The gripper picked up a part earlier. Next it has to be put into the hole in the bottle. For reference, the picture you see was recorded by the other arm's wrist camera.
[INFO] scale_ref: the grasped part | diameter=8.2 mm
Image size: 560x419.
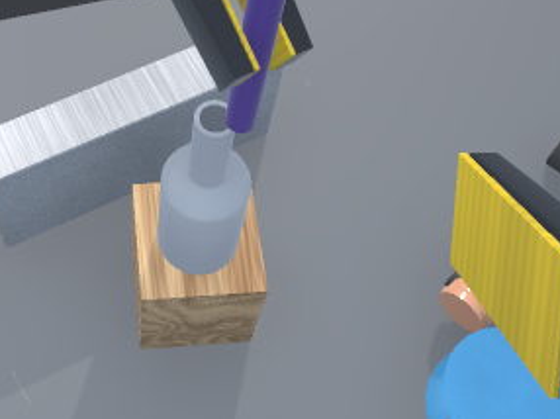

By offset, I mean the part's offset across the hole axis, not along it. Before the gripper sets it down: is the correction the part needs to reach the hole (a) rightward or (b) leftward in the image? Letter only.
b
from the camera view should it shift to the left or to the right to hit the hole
to the left
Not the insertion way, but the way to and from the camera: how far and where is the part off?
3 mm too close to the camera
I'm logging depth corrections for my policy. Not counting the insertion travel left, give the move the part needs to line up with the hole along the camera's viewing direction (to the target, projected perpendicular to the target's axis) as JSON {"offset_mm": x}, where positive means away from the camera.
{"offset_mm": 3}
